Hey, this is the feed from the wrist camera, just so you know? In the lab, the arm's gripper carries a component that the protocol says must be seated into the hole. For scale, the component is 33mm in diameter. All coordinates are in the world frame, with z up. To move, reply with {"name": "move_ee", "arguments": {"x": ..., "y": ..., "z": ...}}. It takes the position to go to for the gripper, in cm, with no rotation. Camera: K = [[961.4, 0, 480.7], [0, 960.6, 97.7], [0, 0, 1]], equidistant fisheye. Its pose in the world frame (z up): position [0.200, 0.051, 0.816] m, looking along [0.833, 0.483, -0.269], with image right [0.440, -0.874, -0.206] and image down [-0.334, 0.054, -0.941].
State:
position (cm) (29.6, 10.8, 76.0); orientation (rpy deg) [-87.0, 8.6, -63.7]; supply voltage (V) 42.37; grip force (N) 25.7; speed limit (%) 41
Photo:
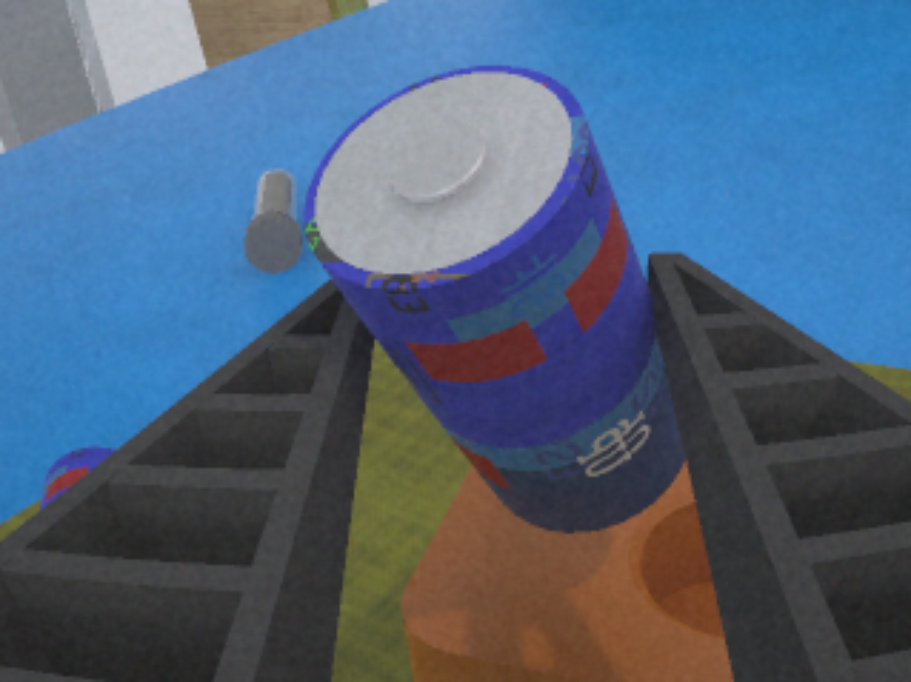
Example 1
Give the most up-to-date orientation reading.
[-87.0, 8.6, -63.7]

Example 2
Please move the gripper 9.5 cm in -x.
{"name": "move_ee", "arguments": {"x": 20.1, "y": 10.8, "z": 76.0}}

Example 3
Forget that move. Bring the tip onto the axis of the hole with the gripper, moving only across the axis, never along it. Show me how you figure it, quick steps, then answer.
Now at (29.6, 10.8, 76.0)
Move by (0.5, -2.5, -0.4)
x: 29.6 + 0.5 = 30.1
y: 10.8 - 2.5 = 8.3
z: 76.0 - 0.4 = 75.6
So: {"name": "move_ee", "arguments": {"x": 30.1, "y": 8.3, "z": 75.6}}
